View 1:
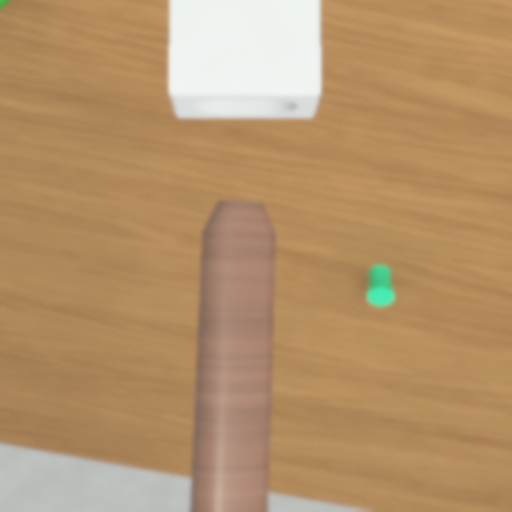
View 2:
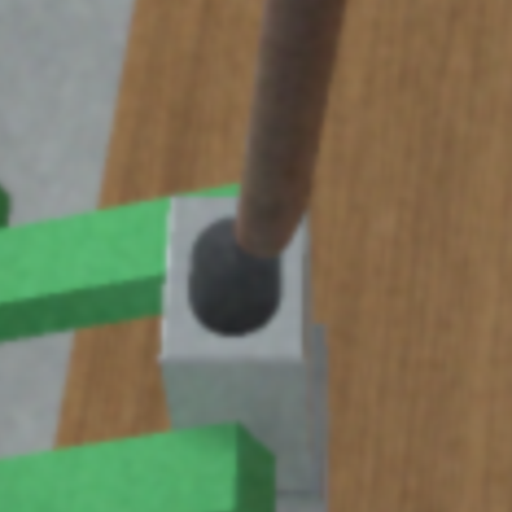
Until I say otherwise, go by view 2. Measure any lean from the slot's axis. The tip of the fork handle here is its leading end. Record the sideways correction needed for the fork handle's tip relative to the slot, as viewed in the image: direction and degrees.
Right, 6°
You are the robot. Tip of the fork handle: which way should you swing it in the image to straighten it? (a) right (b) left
a
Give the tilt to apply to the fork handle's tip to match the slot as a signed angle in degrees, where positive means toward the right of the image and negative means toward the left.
+6°
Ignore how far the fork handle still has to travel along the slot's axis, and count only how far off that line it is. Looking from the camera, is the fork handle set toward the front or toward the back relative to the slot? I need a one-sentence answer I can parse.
It is set toward the front.
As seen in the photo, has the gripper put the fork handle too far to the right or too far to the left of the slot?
It has put it too far to the right.
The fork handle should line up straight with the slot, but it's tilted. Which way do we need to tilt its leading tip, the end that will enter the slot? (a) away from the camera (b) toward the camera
b
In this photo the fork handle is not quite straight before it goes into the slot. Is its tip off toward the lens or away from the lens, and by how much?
Away from the lens, 3°
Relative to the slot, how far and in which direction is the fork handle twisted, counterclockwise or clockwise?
It's twisted 22° clockwise.
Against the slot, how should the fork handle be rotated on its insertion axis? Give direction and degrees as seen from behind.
Anticlockwise 22°
